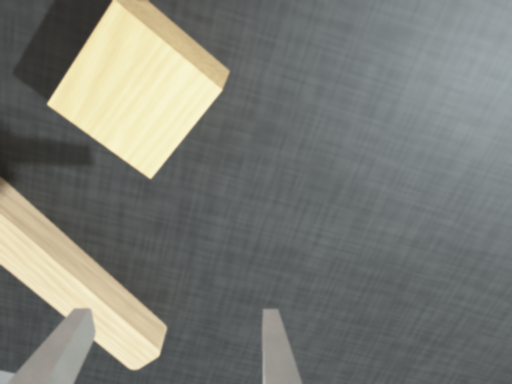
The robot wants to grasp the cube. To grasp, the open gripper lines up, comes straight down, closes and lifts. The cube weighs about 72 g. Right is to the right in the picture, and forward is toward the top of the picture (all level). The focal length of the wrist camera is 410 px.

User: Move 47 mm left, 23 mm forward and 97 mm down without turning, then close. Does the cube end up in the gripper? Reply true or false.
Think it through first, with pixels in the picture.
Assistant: Open fingertips: [60, 138] and [162, 138]
Their height above the table: 24 mm
Way in: a finger hits the cube at [155, 147].
Answer: false

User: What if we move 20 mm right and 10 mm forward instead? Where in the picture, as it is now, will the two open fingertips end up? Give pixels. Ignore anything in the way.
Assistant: [160, 290] and [336, 291]

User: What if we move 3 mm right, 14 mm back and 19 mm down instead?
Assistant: [130, 313] and [271, 314]
